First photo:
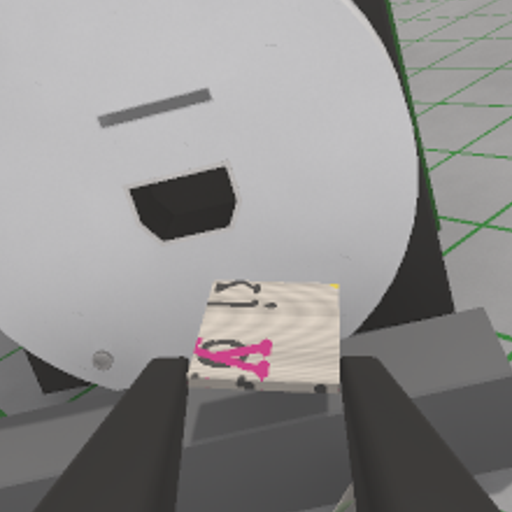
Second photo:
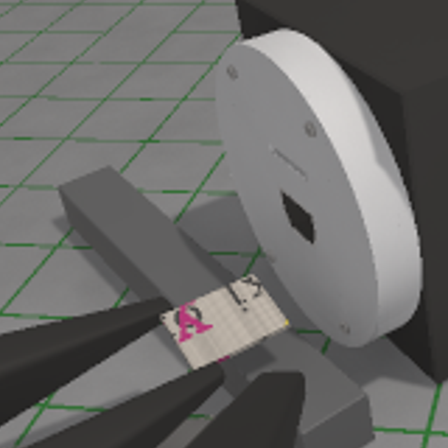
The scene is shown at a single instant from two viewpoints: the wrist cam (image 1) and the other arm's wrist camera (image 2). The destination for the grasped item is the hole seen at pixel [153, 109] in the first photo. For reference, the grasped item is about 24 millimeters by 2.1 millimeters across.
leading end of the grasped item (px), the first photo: [276, 286]
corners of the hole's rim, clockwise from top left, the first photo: [96, 117], [207, 89], [211, 100], [101, 128]
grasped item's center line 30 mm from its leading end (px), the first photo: [263, 378]
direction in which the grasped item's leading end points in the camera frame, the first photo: [0.09, -0.37, 0.92]
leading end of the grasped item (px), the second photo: [271, 300]
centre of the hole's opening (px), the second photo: [288, 162]
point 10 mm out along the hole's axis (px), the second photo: [260, 173]
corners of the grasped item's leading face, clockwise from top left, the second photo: [253, 273], [289, 323], [289, 327], [253, 277]
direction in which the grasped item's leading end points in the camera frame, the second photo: [0.79, -0.36, 0.49]
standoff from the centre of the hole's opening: 22.2 mm
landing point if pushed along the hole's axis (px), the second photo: [331, 271]
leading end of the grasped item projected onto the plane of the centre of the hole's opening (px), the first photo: [282, 236]
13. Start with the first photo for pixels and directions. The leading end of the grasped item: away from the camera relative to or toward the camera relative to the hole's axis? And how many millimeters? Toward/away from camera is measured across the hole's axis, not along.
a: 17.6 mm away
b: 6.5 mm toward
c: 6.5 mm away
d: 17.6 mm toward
a
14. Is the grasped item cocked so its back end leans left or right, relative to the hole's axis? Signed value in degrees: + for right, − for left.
0.0
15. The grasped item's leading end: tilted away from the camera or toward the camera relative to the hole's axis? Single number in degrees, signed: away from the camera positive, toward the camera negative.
0.0
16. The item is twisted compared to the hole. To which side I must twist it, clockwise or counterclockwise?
Counterclockwise
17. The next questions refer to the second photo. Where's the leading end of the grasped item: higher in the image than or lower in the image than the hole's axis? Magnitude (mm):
lower, 38.7 mm
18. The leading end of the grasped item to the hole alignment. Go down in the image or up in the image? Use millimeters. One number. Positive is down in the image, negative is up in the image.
-38.7
